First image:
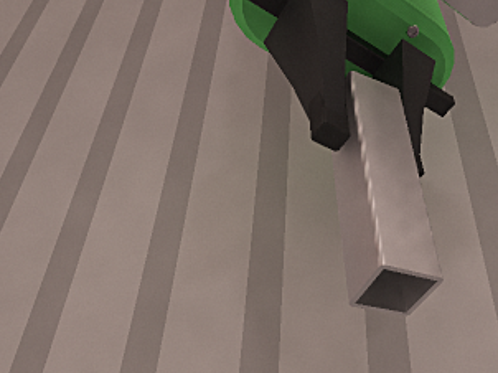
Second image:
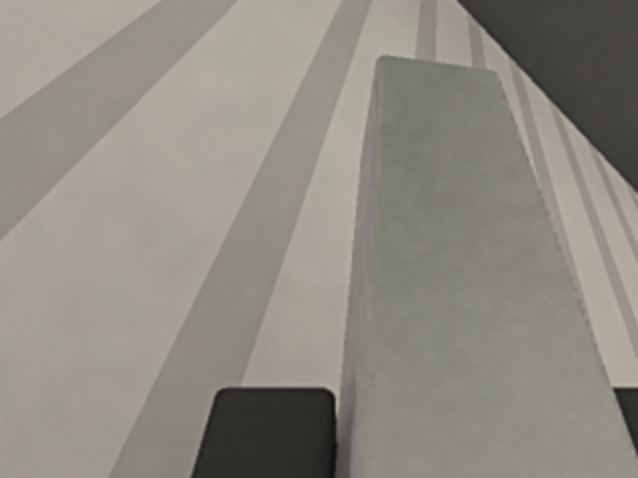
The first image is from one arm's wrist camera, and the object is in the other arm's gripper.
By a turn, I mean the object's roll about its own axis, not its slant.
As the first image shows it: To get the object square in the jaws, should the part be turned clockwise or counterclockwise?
clockwise
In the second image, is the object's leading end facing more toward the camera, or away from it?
away
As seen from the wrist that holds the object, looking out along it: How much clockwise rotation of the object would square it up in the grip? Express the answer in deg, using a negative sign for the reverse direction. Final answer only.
-9
